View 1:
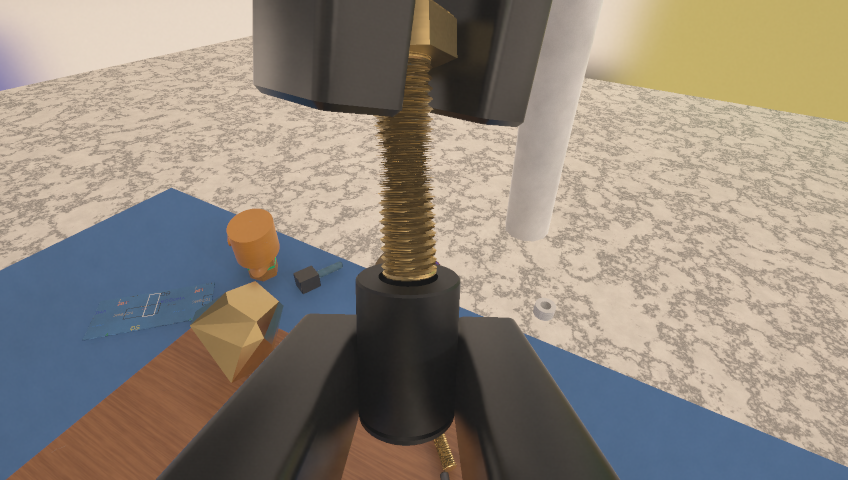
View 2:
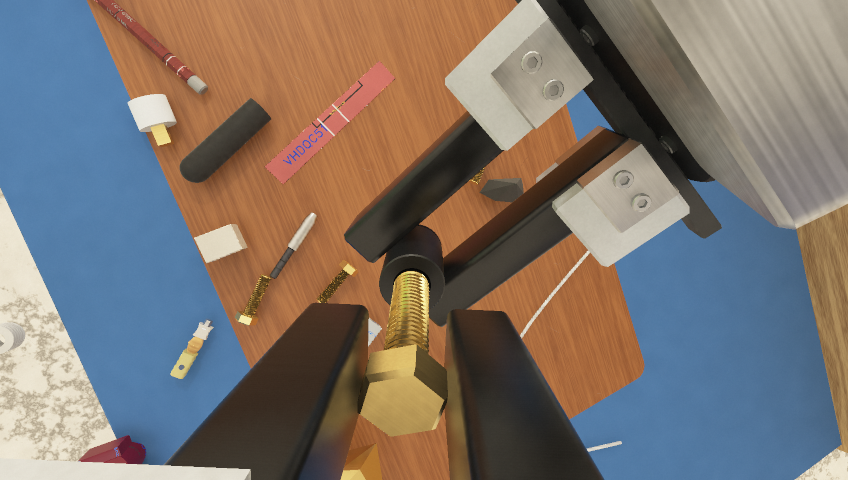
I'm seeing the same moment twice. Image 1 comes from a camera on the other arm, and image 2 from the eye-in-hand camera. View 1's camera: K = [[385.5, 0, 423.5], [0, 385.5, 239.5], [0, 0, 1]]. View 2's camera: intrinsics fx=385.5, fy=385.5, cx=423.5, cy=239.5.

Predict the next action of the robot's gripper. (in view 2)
Tilt the held bolt's rear end 4° towards the camera, pivoting on its tip. Then push it straight in.
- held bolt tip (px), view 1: [409, 273]
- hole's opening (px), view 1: [408, 275]
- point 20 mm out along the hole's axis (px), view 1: [409, 162]
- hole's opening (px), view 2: [412, 285]
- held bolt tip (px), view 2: [411, 285]
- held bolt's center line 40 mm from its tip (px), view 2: [402, 396]
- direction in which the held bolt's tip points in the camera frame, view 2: [0.01, -0.41, 0.91]
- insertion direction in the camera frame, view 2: [0.01, -0.34, 0.94]
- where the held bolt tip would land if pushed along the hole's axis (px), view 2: [411, 284]
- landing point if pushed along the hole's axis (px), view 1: [409, 276]
